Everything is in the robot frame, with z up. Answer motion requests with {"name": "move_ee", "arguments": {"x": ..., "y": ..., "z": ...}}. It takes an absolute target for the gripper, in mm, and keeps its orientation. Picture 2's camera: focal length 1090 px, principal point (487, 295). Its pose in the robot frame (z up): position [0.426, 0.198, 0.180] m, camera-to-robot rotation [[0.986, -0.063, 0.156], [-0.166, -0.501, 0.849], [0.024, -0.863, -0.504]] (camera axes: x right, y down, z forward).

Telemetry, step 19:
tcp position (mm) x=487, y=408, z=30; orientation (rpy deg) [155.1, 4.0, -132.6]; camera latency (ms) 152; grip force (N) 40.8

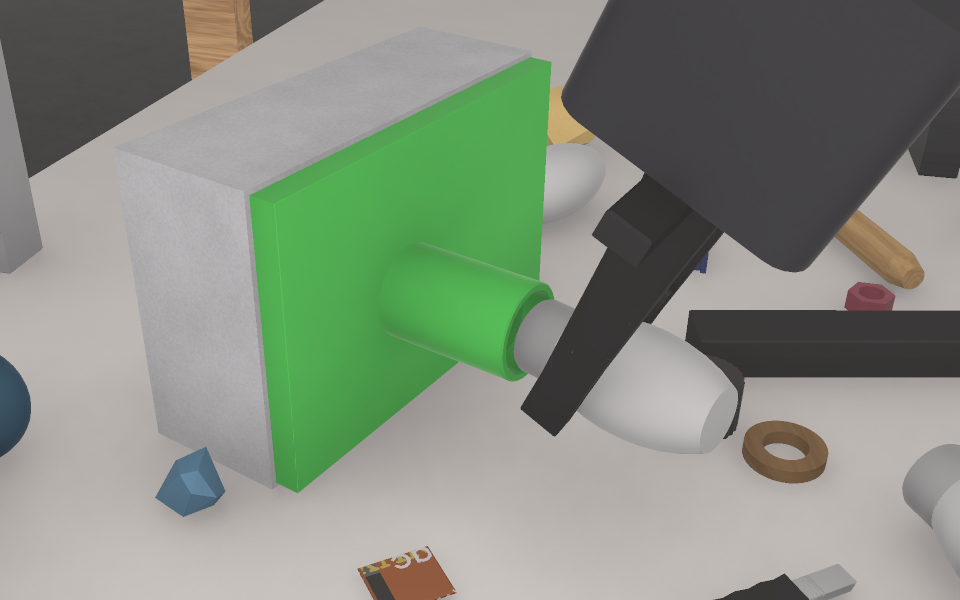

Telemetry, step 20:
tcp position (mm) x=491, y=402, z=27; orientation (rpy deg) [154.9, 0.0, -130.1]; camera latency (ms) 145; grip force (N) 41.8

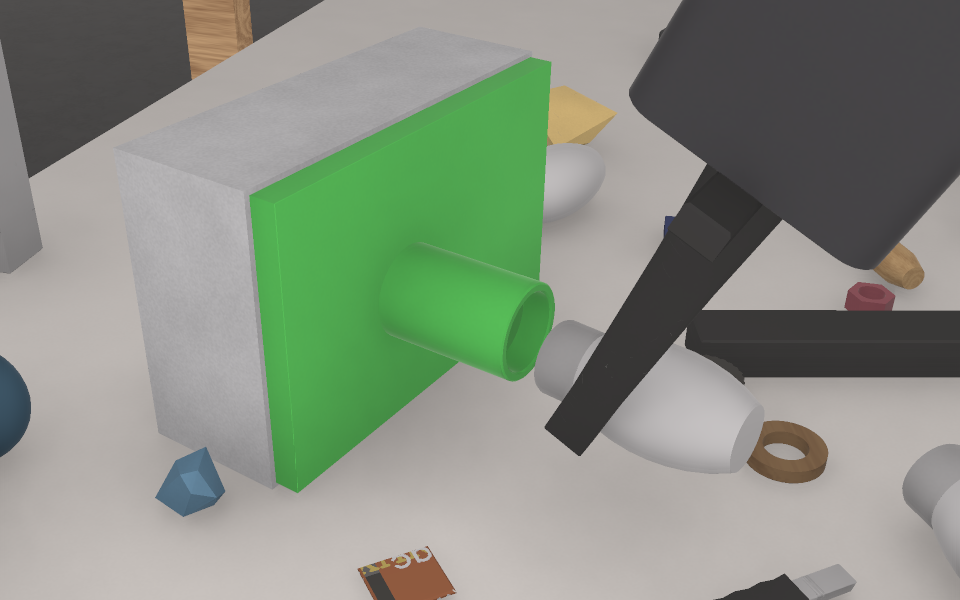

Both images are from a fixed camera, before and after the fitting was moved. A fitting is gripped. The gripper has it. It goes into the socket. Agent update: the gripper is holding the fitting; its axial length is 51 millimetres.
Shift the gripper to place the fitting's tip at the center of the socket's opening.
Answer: {"name": "move_ee", "arguments": {"x": 485, "y": 407, "z": 31}}

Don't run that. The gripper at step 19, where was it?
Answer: x=487, y=408, z=30

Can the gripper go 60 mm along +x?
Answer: {"name": "move_ee", "arguments": {"x": 551, "y": 402, "z": 27}}
